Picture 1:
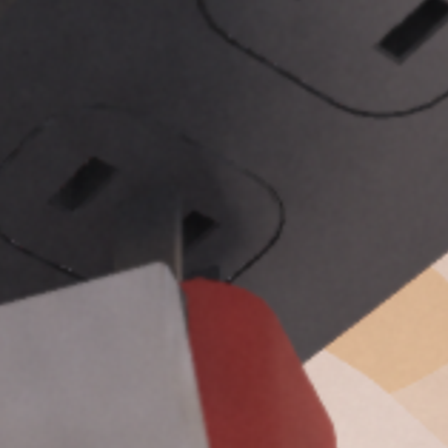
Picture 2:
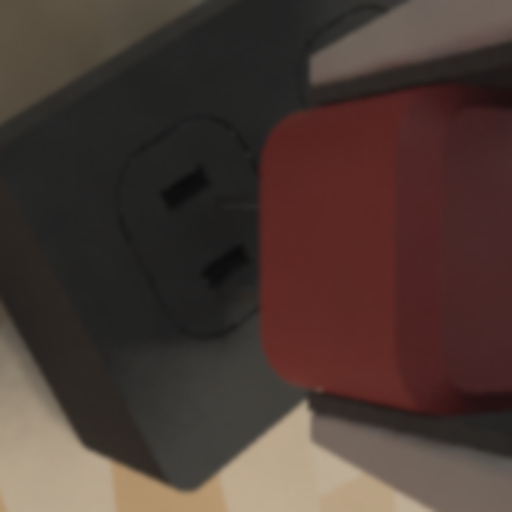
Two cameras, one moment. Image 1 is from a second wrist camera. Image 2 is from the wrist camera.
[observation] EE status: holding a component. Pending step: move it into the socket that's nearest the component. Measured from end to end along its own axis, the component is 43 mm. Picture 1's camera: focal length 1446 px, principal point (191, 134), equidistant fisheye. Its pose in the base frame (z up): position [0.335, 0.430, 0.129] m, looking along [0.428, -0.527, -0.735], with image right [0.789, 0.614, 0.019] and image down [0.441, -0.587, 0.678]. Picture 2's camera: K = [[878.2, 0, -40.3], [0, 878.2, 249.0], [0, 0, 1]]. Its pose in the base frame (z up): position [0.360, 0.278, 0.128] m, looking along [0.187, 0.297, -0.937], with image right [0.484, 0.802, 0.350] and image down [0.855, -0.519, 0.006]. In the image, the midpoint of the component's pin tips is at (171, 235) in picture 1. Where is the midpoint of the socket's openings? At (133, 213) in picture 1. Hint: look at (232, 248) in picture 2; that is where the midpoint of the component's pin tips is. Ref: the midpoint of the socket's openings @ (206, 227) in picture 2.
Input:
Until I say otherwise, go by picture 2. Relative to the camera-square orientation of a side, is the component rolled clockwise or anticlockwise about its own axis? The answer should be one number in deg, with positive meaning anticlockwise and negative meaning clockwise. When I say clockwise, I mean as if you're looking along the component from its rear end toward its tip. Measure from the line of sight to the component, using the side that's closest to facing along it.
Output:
0

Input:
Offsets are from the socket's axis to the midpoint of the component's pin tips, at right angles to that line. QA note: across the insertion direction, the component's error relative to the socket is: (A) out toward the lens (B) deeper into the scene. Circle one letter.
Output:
B

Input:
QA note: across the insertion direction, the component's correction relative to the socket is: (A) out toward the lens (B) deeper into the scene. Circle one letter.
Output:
A

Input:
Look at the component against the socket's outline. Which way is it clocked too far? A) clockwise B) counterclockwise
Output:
A

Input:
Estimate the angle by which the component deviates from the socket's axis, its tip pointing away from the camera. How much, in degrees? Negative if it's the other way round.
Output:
0

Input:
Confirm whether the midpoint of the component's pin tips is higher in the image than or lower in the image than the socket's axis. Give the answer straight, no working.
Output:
lower
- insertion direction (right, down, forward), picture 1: [-0.02, -0.68, 0.73]
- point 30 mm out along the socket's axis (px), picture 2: (377, 222)
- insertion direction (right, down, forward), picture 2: [-0.35, -0.01, 0.94]
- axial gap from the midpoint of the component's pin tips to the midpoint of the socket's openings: 1.6 mm
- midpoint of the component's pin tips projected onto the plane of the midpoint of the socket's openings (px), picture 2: (224, 248)
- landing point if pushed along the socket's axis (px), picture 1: (171, 224)
